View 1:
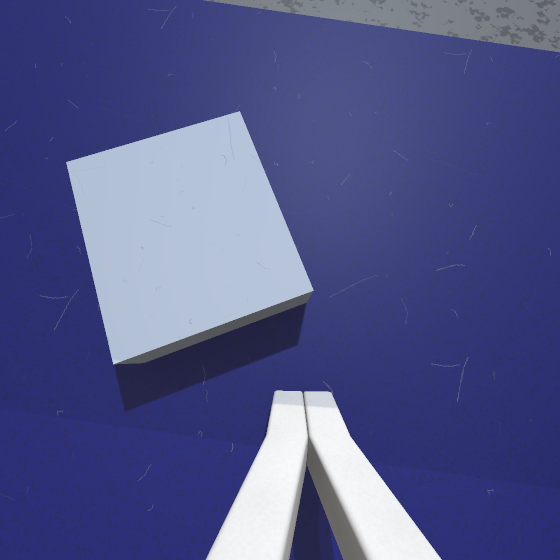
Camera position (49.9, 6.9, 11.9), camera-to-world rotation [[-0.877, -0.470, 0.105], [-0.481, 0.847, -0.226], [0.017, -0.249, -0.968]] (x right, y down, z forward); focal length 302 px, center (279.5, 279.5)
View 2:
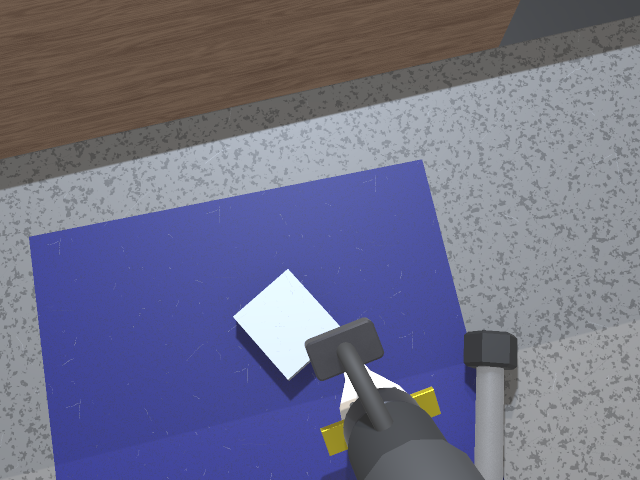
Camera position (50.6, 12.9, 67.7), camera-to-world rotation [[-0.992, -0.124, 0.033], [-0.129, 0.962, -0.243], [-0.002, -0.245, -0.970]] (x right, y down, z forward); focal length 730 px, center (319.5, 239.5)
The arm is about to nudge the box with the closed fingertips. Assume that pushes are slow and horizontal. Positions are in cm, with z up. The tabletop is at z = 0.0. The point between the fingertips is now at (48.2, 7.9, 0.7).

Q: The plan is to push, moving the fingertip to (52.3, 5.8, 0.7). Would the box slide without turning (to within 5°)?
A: Yes.
